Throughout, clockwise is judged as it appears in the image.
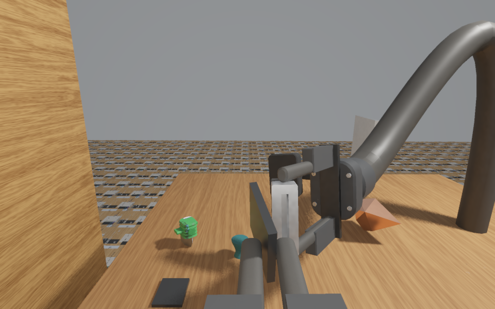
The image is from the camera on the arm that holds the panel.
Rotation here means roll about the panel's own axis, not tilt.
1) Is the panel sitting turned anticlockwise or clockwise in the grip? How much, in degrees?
clockwise, 1 degree
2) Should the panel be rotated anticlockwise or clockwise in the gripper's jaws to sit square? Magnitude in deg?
anticlockwise, 1 degree
